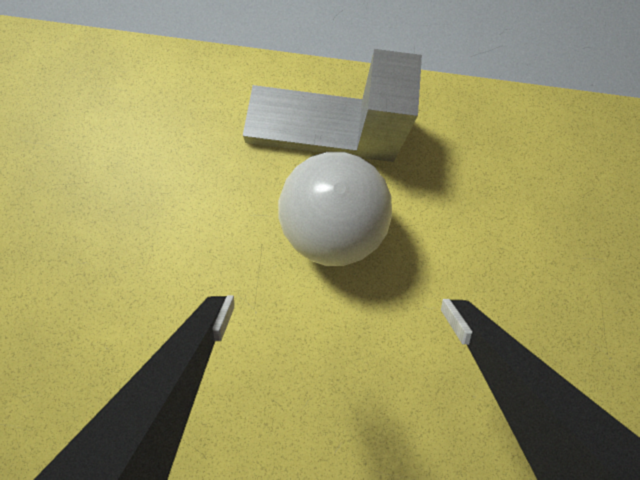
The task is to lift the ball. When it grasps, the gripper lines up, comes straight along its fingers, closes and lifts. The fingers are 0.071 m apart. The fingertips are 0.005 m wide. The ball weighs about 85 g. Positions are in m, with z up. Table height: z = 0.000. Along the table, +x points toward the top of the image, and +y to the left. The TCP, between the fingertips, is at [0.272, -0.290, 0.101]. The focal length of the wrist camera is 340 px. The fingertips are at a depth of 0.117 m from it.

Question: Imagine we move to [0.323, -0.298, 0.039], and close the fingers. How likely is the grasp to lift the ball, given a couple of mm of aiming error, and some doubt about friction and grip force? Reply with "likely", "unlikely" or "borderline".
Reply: borderline

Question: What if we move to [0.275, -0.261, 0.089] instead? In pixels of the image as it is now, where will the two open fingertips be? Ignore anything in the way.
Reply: [164, 295] and [354, 298]

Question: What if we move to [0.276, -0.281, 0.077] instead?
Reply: [226, 294] and [398, 297]

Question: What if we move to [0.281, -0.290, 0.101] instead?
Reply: [236, 274] and [439, 277]

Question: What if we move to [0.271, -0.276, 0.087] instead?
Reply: [207, 306] and [394, 309]
